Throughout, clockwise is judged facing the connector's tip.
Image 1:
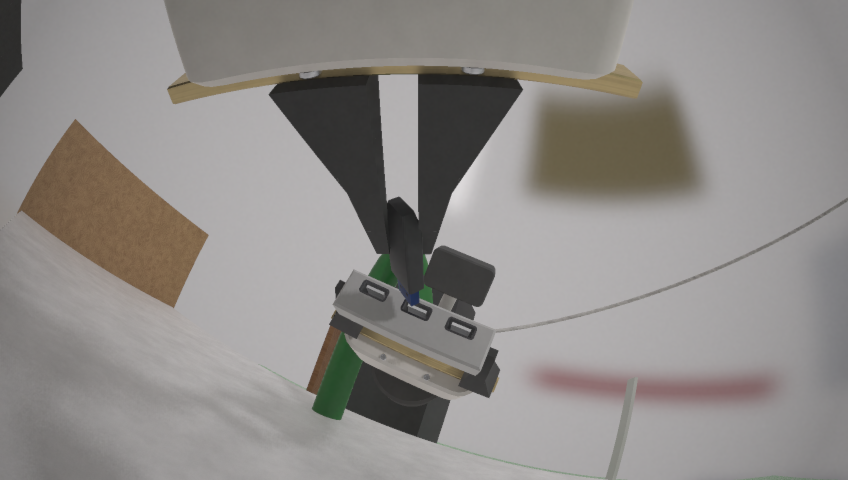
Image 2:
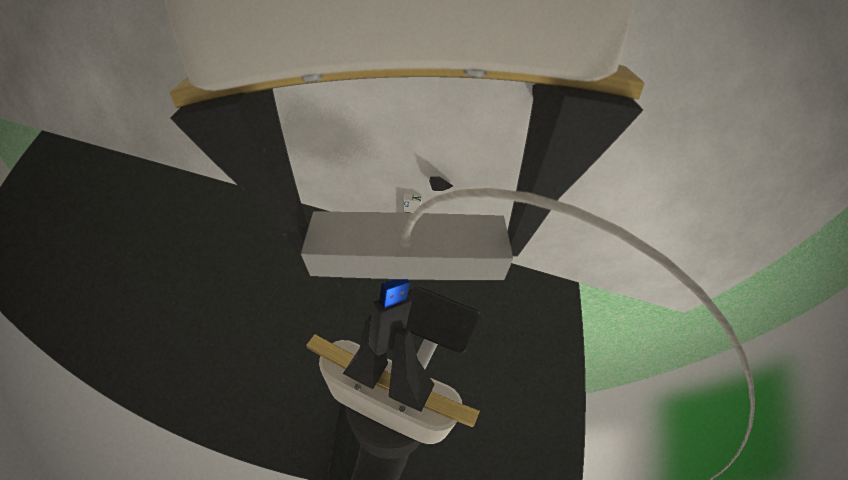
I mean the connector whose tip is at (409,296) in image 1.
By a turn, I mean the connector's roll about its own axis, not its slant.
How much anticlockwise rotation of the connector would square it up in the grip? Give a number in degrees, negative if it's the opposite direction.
31
